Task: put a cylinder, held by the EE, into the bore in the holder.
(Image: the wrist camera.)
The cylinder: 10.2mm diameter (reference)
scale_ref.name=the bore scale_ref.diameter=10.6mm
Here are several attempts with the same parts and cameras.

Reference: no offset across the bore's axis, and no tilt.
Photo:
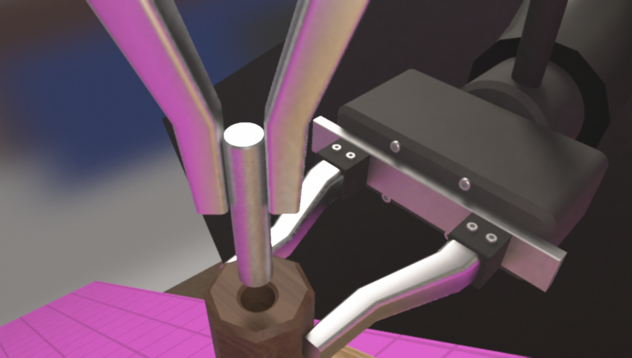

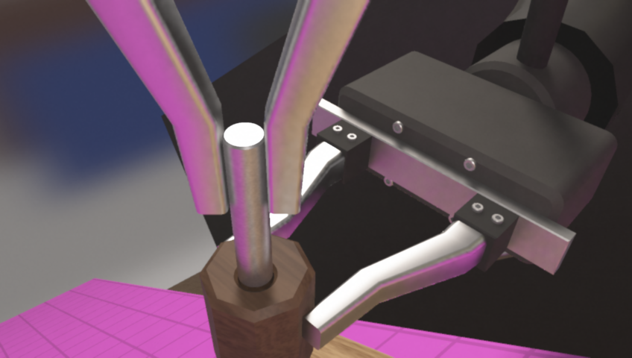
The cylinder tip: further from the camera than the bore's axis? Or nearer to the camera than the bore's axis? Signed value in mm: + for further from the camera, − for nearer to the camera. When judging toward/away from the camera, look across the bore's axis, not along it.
-0.1

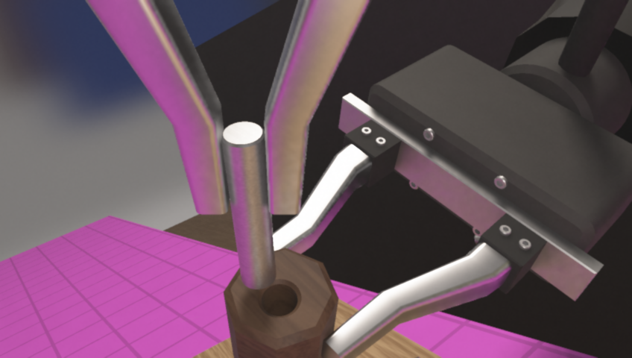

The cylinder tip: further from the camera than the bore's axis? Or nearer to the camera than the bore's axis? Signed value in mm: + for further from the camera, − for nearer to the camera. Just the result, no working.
4.4

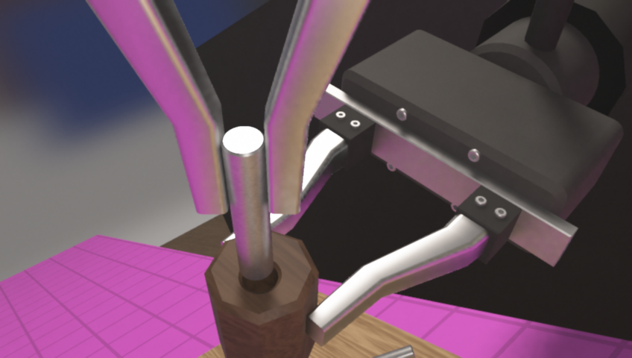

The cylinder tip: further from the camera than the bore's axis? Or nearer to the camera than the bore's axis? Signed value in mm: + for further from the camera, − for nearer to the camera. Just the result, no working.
2.0

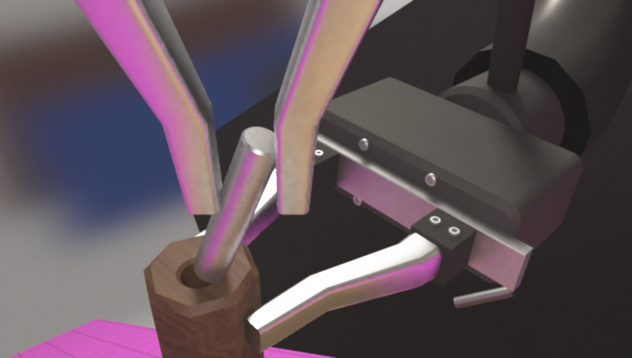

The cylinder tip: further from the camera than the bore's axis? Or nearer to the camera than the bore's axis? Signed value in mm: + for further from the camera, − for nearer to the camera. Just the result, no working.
-1.4

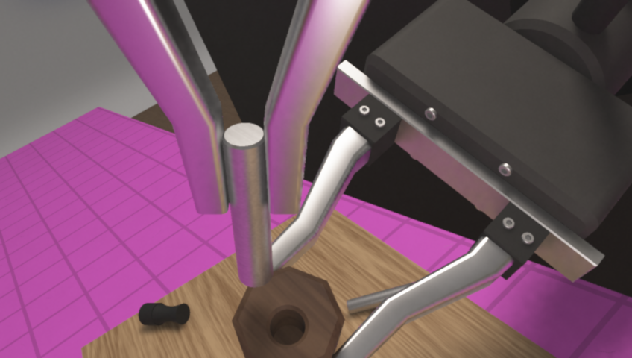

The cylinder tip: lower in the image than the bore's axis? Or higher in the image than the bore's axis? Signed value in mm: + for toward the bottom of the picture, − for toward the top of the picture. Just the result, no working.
-12.4

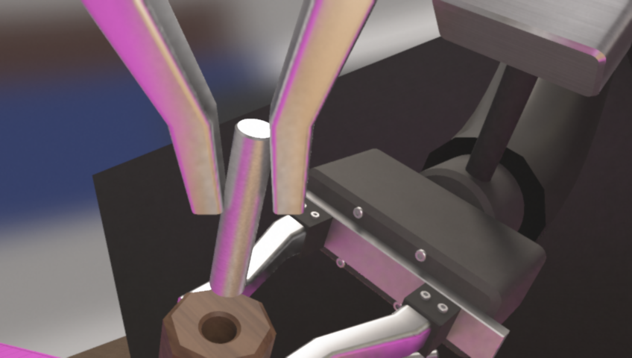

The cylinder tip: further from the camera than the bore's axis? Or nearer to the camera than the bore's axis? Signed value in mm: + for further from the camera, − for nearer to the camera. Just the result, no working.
0.0

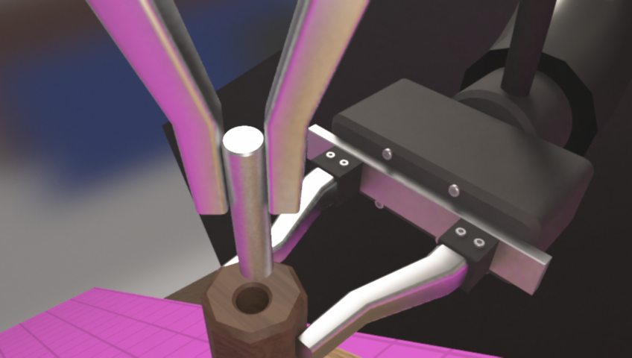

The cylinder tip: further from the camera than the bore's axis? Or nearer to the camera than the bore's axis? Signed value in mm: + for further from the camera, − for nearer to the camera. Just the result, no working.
-1.3
